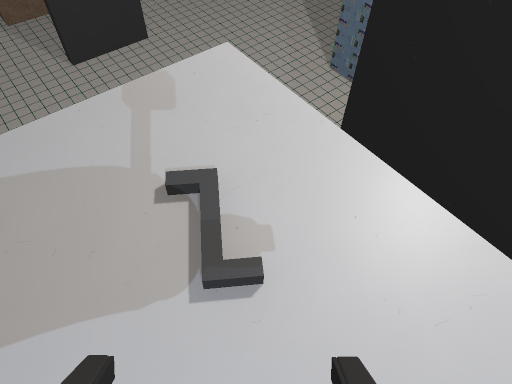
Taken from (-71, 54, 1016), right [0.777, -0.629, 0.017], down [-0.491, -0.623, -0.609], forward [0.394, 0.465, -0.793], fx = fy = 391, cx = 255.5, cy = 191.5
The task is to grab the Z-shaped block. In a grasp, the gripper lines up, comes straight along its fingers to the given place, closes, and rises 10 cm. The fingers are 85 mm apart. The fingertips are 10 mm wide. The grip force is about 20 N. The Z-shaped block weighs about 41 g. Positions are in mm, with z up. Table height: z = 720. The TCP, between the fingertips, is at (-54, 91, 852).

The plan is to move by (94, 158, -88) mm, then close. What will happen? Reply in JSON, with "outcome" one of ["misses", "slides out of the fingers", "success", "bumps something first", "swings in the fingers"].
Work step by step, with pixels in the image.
Open fingertips: (158, 165) and (258, 166)
Their height above the table: 44 mm
Way in: clear.
Between the pads: nothing. They close 36 mm to the side of it.
Answer: {"outcome": "misses"}
